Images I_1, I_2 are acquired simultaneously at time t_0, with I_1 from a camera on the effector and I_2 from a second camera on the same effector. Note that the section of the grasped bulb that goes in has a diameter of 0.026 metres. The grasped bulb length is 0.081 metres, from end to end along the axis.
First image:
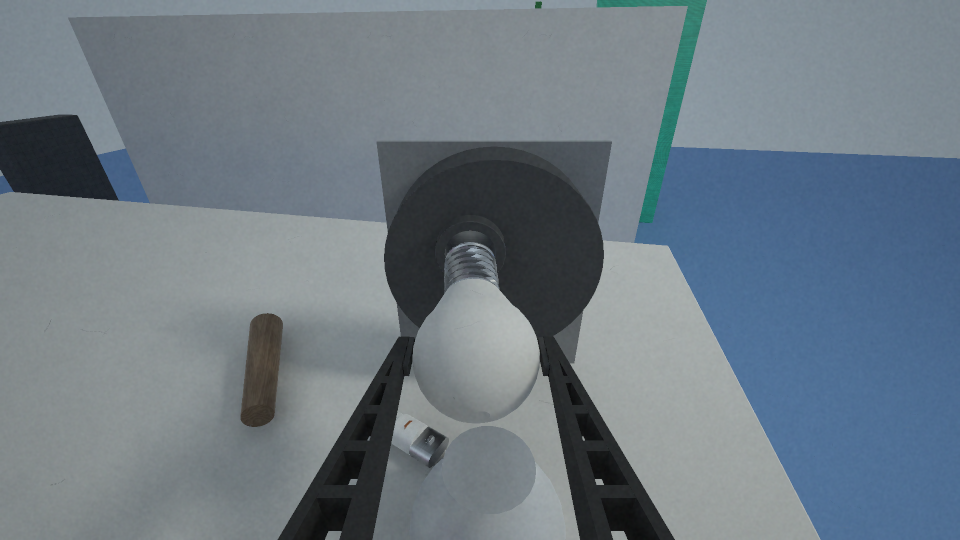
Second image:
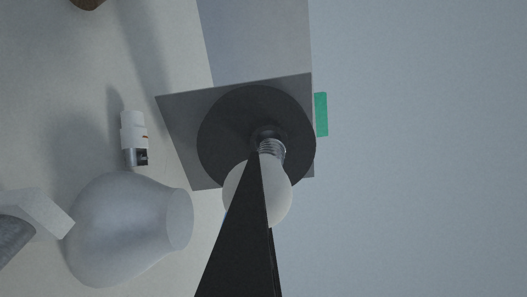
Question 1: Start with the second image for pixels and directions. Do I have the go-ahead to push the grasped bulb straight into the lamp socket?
No. Tilt the grasped bulb's tail end 14.0° right and 4.1° closer to the camera, pivoting on its leading end. Shift the grasped bulb 3 mm left. Then guide it straight in.
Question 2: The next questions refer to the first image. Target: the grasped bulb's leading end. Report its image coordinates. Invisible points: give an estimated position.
(469, 260)
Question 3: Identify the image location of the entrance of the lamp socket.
(470, 254)
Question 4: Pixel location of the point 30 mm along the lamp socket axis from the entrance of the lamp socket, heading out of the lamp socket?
(469, 283)
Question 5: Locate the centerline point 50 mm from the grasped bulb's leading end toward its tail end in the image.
(475, 342)
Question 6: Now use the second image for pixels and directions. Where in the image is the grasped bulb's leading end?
(272, 149)
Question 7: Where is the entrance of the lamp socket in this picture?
(268, 143)
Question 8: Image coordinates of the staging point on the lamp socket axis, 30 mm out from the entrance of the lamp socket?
(269, 159)
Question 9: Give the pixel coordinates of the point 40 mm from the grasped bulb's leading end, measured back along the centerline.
(262, 177)
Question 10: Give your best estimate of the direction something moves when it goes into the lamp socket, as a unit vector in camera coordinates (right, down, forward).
[0.00, -0.50, 0.87]
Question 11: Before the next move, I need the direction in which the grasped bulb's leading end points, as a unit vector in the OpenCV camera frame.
[0.23, -0.56, 0.79]
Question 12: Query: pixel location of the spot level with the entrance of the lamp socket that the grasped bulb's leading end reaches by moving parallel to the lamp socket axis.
(271, 142)
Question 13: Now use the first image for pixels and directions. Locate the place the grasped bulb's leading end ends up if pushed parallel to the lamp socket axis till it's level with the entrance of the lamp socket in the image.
(470, 249)
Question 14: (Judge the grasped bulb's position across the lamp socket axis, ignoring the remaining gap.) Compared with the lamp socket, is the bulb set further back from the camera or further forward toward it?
Further forward
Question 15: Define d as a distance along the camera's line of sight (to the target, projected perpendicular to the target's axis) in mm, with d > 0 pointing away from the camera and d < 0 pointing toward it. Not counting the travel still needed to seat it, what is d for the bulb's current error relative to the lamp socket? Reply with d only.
-3
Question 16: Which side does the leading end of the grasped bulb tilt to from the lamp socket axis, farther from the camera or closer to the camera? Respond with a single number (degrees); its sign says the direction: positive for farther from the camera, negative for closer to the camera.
-14.1
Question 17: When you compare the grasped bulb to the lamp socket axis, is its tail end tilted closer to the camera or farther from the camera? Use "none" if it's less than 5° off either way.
Farther
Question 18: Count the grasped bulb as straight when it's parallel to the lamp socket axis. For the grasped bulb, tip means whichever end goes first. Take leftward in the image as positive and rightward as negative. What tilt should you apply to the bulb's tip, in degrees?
-3.7°
